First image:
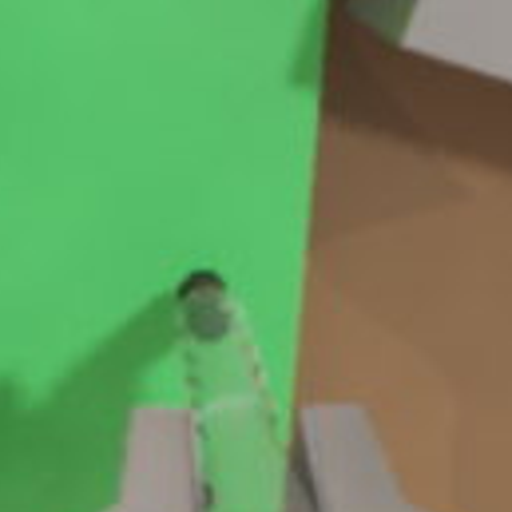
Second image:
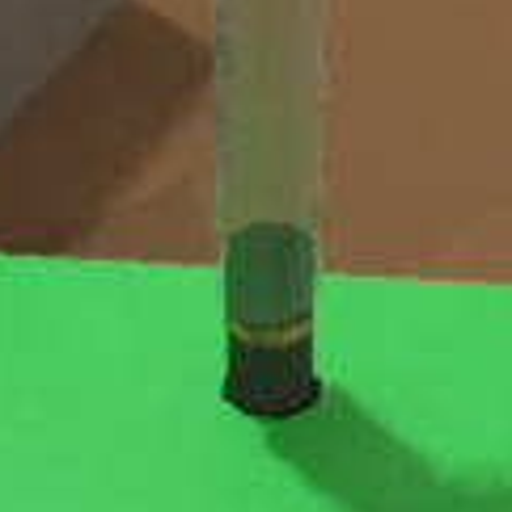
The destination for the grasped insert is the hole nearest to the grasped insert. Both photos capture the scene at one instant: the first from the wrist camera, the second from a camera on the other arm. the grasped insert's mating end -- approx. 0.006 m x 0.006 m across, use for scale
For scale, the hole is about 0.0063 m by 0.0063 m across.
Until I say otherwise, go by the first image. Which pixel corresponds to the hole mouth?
[202, 292]

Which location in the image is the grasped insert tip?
[202, 292]

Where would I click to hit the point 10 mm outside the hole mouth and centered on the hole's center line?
[208, 317]

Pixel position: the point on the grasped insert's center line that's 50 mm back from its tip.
[243, 452]

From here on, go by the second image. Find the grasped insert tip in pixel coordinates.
[270, 386]

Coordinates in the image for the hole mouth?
[271, 387]

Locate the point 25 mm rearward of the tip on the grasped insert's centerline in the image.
[269, 86]

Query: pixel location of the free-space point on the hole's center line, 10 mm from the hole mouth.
[271, 275]

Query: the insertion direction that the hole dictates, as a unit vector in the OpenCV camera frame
[-0.01, 0.78, 0.63]

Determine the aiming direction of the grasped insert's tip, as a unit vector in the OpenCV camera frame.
[-0.01, 0.78, 0.63]

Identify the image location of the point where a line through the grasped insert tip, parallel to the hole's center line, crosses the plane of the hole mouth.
[270, 387]

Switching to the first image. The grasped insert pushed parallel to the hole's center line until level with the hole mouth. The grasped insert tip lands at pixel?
[202, 292]

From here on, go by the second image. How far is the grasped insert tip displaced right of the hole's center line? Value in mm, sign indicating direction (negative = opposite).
-0.1
